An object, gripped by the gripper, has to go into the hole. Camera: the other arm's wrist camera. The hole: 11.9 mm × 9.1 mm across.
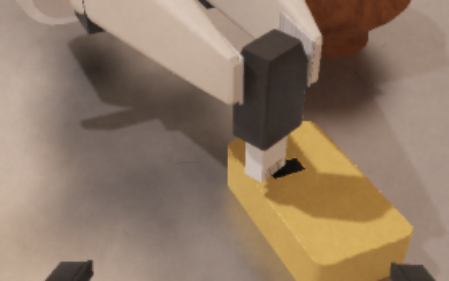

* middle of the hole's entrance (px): (285, 168)
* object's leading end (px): (265, 169)
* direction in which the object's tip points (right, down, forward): [-0.02, 0.67, 0.74]
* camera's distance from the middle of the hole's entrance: 22.1 cm
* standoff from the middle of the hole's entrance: 8.1 mm
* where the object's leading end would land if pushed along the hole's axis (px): (263, 189)
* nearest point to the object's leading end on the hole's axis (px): (287, 148)
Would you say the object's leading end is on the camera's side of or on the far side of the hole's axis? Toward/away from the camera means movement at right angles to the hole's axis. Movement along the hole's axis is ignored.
camera's side
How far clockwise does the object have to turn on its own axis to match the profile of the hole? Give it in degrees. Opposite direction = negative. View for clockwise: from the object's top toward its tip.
+23
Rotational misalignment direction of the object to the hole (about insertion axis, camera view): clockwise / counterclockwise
counterclockwise
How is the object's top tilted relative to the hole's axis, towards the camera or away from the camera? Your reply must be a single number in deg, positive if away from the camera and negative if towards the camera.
0
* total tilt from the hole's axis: 1 degree
